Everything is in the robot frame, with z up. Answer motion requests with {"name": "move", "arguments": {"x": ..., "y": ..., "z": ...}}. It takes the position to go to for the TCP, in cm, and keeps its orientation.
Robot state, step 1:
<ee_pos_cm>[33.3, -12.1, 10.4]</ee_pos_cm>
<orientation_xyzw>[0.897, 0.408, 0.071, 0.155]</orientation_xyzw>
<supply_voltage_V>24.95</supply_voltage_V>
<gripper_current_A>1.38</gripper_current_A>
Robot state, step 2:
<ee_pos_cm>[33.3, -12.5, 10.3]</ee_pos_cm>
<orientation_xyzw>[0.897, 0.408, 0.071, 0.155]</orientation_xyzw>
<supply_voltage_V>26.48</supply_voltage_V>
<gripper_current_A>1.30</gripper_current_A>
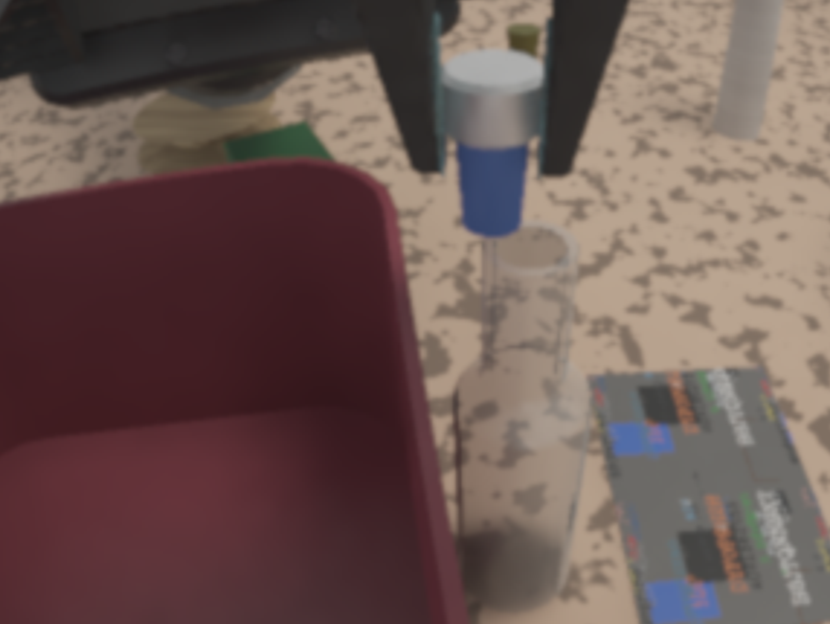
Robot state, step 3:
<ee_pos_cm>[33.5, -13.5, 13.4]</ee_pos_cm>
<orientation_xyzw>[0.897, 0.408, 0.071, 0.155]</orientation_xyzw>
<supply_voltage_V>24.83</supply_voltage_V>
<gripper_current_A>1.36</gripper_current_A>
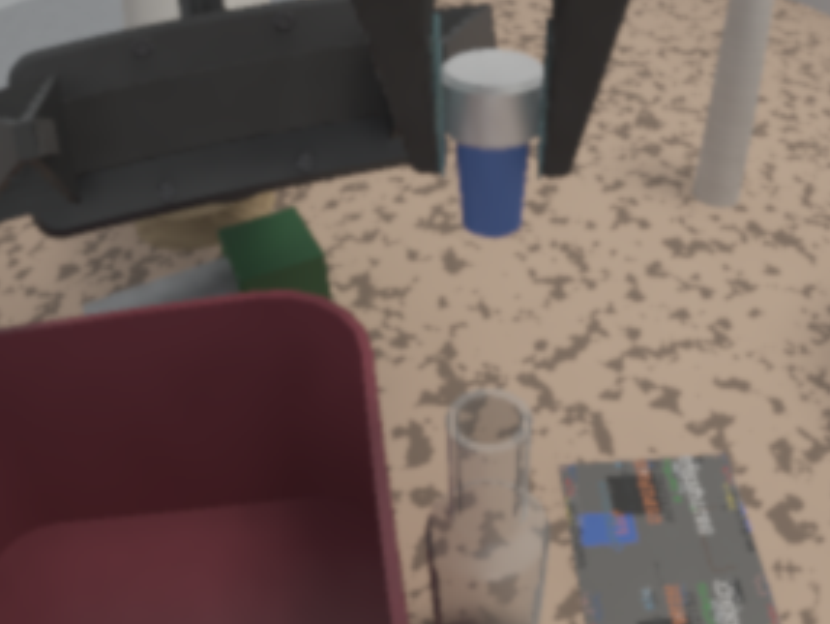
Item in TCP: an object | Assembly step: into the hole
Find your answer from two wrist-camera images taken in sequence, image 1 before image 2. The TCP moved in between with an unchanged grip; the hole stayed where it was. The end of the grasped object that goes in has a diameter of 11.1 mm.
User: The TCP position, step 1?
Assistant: [33.3, -12.1, 10.4]
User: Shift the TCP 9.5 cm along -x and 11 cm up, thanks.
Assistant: {"name": "move", "arguments": {"x": 24.0, "y": -13.5, "z": 24.4}}
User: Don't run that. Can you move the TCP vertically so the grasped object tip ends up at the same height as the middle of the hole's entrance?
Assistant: {"name": "move", "arguments": {"x": 33.5, "y": -13.5, "z": 10.2}}
